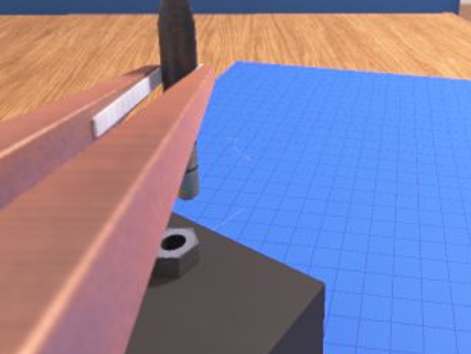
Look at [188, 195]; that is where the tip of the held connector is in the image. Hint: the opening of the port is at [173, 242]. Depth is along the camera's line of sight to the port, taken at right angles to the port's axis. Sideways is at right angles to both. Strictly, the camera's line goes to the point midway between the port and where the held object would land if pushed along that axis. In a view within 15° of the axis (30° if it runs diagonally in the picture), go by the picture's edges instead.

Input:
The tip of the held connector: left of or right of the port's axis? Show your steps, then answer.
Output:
Lower end at [188, 195], port at [173, 242]
Gap along the axis ≈ 14.1 mm
Pushed straight in, it lands at [190, 238]
Its miss has a component of 17.2 px right
Scale that way ≈ 3.71 px/mm
Offset = 17.2 / 3.71 = 4.6 mm
Answer: Right

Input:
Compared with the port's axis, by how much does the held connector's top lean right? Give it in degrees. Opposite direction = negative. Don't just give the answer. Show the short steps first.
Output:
Lower end at [188, 195]
50 mm back along its center line: [176, 27]
If it were straight, that would be at [182, 28]
The difference has a component of 5.9 px left
At about 4.05 px/mm, that's 5.9 / 4.05 = 1.5 mm
Its top leans asin(1.5 / 50) = 2° that way, so its lower end points right
Answer: -2

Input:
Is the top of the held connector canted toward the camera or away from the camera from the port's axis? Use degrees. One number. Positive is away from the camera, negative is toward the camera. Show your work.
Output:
Lower end at [188, 195]
50 mm back along its center line: [176, 27]
If it were straight, that would be at [182, 28]
The difference has a component of 1.2 px away from the camera
At about 0.92 px/mm, that's 1.2 / 0.92 = 1.3 mm
Its top leans asin(1.3 / 50) = 1° that way, so its lower end points toward the camera
Answer: 1

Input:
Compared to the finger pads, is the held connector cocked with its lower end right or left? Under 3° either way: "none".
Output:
none

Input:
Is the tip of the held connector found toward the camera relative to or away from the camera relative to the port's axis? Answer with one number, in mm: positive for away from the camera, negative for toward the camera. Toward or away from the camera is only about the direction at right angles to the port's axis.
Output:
0.4
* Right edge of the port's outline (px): [186, 239]
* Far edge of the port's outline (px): [173, 234]
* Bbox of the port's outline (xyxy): [160, 234, 186, 250]
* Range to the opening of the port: 16.2 cm
